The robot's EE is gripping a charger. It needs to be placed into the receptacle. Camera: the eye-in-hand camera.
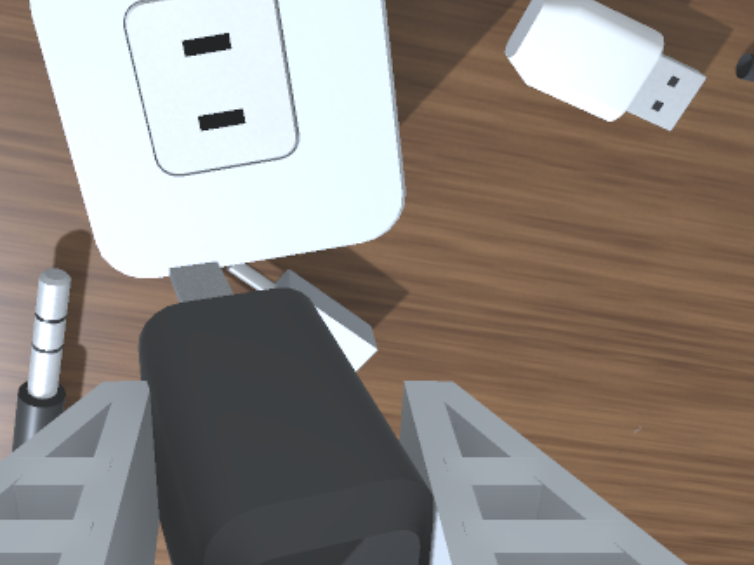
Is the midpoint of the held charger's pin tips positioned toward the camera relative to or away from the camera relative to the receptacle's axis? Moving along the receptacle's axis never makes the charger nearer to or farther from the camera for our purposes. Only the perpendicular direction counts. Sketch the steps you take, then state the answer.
Leading end at (195, 310), receptacle at (214, 83)
Gap along the axis ≈ 39.6 mm
Pushed straight in, it lands at (197, 183)
Its miss has a component of 100.6 px away from the camera
Scale that way ≈ 5.7 px/mm
Offset = 100.6 / 5.7 = 17.6 mm
Final answer: away
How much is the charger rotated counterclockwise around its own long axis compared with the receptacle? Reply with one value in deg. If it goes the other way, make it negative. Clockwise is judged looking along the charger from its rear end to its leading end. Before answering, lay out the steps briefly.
Across its leading end, its midline runs from (171, 314) to (218, 306)
Matched to the receptacle, that would run from (171, 317) to (217, 303)
So it's rolled about 9° clockwise
Final answer: -9
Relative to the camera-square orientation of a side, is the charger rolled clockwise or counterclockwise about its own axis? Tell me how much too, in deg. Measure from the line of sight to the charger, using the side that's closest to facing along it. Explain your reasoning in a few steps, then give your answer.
Across its leading end, its midline runs from (171, 314) to (218, 306)
Square to the camera, that would run from (172, 319) to (217, 301)
So it's rolled about 17° clockwise
Final answer: clockwise, 17 deg
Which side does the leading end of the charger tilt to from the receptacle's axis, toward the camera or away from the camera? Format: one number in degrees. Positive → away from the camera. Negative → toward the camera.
1
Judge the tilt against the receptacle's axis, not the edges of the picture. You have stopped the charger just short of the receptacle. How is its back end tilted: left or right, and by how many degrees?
Right, 13°
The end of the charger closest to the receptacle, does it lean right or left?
It leans left.
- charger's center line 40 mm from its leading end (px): (282, 520)
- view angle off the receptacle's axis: 19 deg
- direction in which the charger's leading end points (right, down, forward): [-0.28, -0.43, 0.86]
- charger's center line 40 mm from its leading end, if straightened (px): (190, 535)
